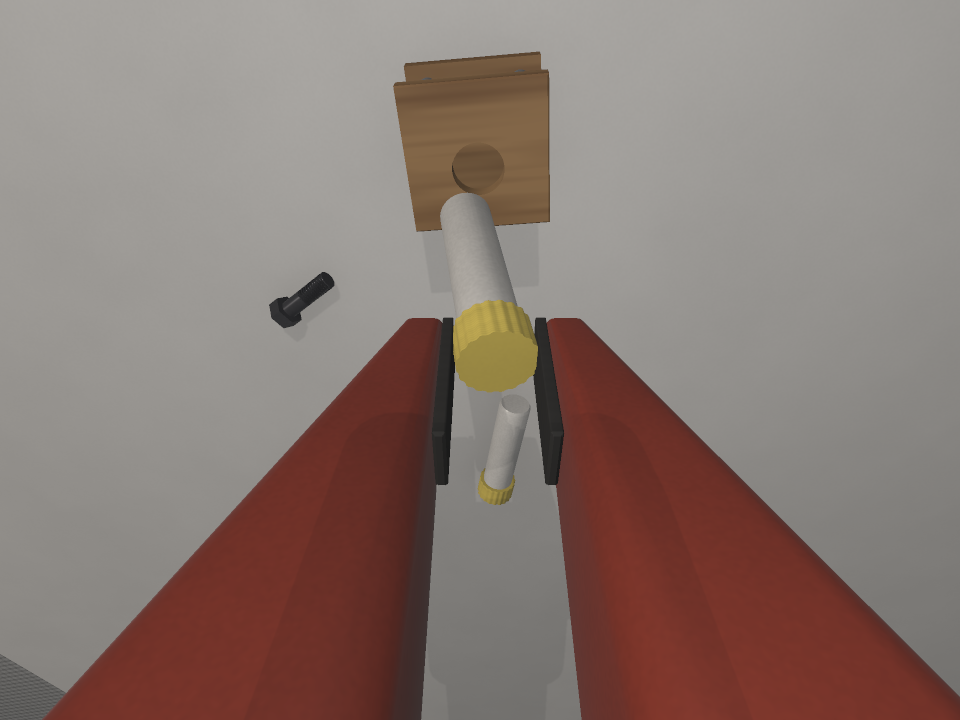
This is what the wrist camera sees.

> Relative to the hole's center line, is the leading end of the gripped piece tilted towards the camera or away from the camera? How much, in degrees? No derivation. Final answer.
6.4° towards
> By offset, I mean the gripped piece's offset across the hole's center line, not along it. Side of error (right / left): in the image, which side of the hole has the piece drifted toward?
Left
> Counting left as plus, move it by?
-2.8 mm
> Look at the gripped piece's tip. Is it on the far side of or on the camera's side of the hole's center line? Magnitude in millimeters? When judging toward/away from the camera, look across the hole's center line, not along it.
6.7 mm to the far side
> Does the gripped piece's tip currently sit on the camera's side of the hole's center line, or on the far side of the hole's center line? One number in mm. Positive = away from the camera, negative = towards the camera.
6.7
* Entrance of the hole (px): (478, 169)
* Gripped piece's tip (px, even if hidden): (464, 213)
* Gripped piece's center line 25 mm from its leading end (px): (478, 275)
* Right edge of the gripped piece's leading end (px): (487, 213)
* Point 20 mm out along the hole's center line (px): (477, 201)
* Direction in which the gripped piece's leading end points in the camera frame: [-0.14, -0.69, 0.71]
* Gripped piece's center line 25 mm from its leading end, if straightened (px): (462, 264)
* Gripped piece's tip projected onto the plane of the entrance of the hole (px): (465, 195)
